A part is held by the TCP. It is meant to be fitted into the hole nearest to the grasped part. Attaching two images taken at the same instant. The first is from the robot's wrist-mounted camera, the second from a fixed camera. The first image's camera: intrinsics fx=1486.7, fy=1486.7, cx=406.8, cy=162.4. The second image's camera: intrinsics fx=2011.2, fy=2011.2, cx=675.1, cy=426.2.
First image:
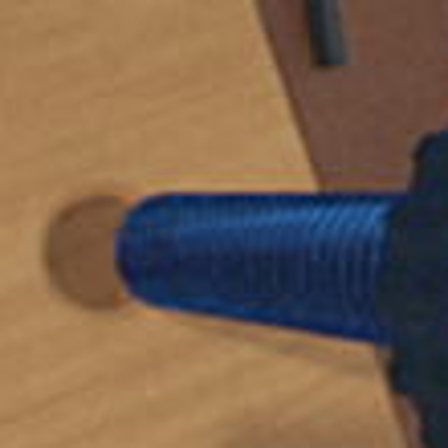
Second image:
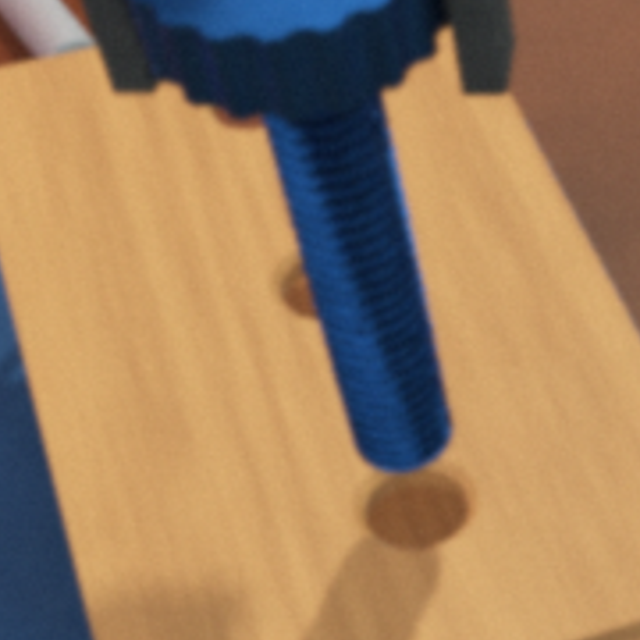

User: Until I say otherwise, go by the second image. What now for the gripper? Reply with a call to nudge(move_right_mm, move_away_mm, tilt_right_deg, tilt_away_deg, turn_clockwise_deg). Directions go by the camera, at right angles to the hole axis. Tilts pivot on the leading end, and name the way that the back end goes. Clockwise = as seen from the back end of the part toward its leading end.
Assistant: nudge(0.7, 2.4, 4, 2, 0)
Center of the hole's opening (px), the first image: (106, 252)
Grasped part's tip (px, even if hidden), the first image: (166, 250)
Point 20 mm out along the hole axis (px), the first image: (145, 248)
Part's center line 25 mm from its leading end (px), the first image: (235, 256)
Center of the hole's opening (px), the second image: (416, 502)
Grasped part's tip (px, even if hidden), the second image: (403, 435)
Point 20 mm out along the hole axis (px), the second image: (407, 436)
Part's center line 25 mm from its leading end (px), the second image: (382, 350)
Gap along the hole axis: 23.1 mm
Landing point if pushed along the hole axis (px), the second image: (413, 511)
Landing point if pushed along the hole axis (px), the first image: (119, 253)
